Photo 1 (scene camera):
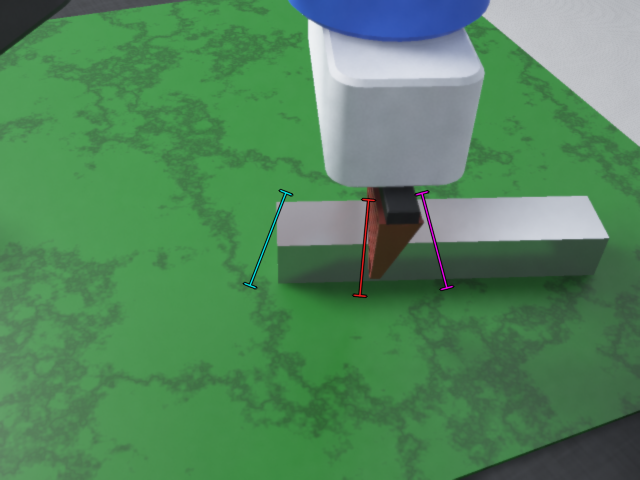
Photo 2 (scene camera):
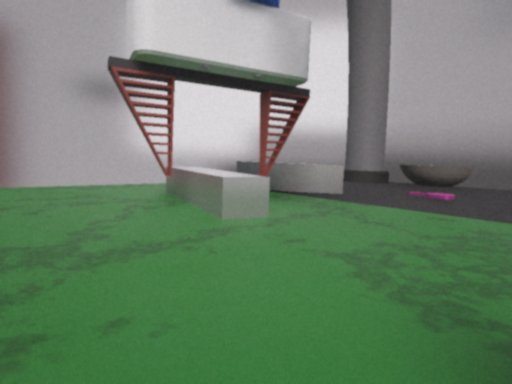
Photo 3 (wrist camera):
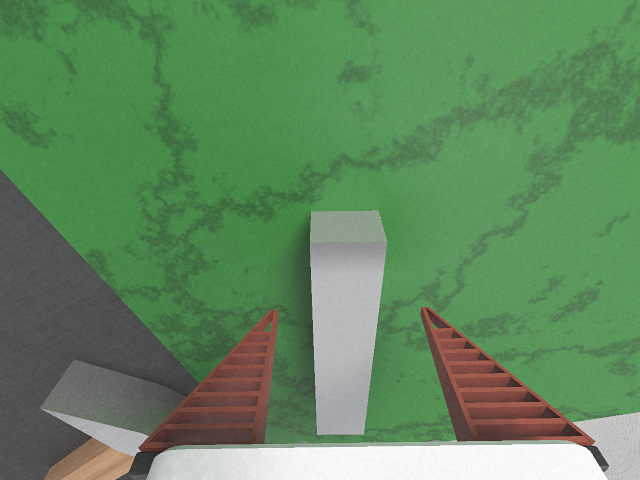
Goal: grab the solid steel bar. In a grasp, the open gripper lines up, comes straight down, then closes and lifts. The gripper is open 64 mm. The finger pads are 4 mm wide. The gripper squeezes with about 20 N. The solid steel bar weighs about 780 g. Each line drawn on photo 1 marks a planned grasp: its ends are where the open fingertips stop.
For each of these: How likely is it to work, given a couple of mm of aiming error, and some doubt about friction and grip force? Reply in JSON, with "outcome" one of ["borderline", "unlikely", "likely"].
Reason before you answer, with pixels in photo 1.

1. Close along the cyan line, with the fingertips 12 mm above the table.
Open fingertips: (250, 285) and (285, 192)
Way in: clear.
The fingers overlap it by 11 mm from their tips.
They meet a corner or a slope.
That's too steep for friction to hold.
Answer: {"outcome": "unlikely"}
